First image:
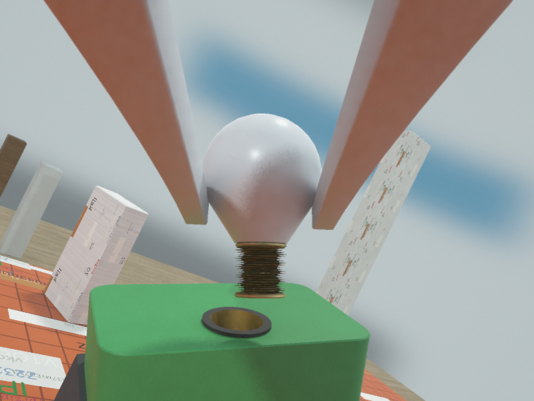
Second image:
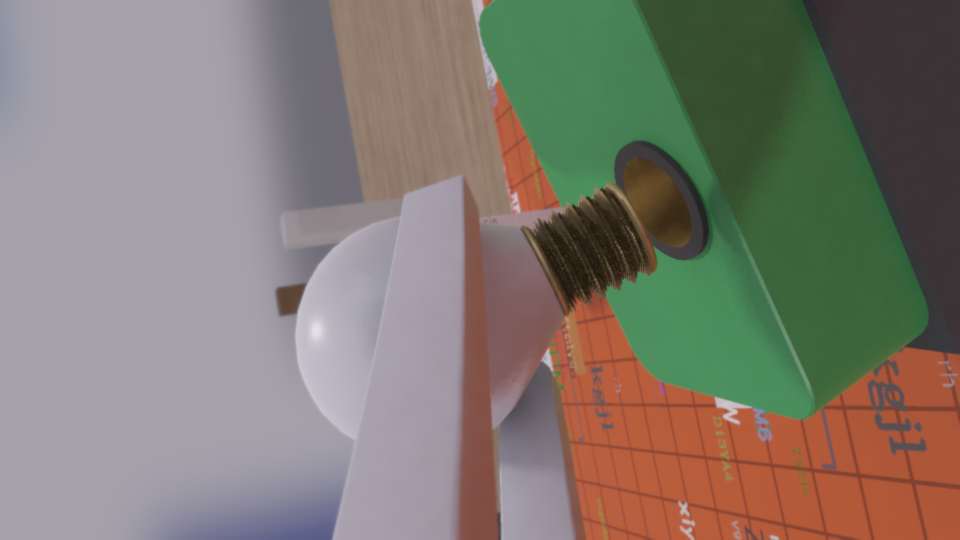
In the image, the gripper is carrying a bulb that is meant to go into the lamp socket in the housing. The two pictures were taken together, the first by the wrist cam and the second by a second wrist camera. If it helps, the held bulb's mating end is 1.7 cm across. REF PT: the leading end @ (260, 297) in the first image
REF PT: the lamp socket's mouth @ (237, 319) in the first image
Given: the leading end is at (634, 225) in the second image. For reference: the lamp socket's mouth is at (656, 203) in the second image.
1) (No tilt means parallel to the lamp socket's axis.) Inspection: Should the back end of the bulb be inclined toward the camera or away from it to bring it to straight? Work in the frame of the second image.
The back end should be inclined 17° toward the camera.
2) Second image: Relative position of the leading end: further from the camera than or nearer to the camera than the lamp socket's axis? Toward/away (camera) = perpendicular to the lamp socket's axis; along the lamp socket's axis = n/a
Nearer
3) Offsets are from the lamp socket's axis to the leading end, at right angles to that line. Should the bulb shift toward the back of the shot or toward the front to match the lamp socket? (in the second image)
Toward the back
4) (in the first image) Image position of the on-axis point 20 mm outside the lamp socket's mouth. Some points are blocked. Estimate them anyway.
(243, 262)
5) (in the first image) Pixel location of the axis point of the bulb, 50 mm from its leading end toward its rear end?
(262, 143)
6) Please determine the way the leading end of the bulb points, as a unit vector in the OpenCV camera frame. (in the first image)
[-0.01, 0.99, -0.14]
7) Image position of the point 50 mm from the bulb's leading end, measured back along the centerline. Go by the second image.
(360, 363)
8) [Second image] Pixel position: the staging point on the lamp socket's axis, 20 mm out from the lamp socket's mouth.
(568, 256)
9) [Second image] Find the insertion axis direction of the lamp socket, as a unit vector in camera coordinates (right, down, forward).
[0.83, -0.49, 0.28]
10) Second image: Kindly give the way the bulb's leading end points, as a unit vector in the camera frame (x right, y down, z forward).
[0.89, -0.45, -0.01]
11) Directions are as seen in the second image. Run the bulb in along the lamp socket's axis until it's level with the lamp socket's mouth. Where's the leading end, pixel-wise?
(692, 189)
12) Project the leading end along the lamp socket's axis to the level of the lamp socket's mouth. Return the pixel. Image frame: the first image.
(255, 334)
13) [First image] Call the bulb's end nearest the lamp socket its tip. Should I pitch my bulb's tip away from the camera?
Yes.
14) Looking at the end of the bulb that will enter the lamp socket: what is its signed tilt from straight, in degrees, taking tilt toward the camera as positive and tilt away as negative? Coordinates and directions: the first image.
16°
